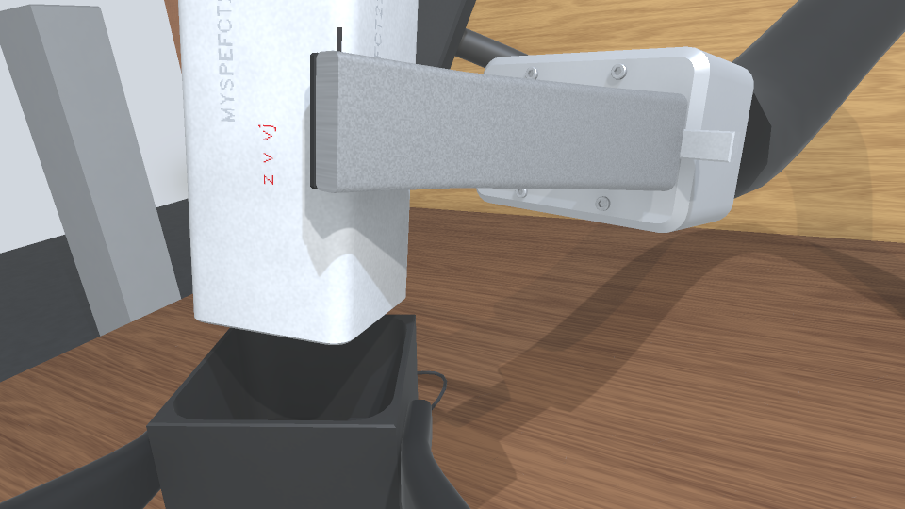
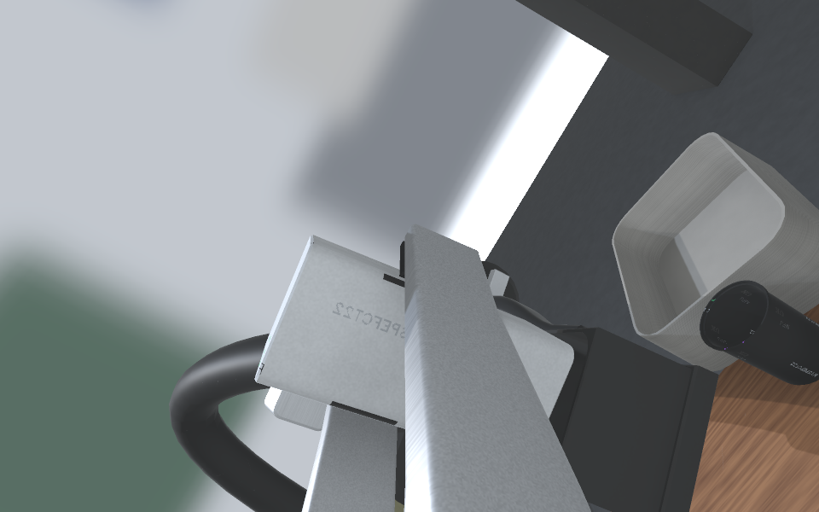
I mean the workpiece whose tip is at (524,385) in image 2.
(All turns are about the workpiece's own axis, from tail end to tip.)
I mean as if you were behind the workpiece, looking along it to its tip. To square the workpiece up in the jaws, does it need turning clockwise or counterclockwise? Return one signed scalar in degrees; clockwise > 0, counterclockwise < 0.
28

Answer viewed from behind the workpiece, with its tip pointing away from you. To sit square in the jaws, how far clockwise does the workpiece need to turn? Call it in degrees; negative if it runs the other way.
28
